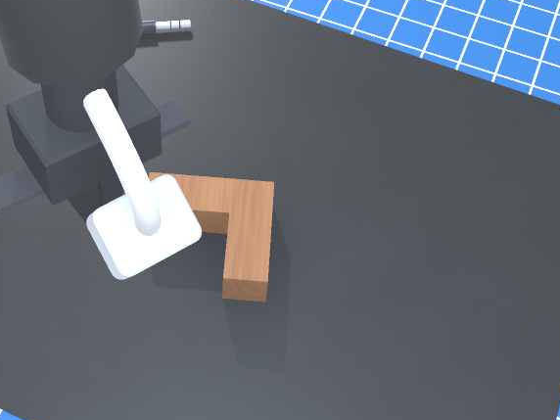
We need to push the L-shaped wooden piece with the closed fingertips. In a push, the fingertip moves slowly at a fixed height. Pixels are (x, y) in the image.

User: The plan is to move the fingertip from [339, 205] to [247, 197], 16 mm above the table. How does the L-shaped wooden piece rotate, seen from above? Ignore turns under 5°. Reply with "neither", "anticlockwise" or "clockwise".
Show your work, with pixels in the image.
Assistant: In the image, it goes mostly left.
The center of mass is at [223, 223].
The push's line passes above the center of mass.
Pushing left, above the center of mass, turns it counterclockwise.
Answer: anticlockwise
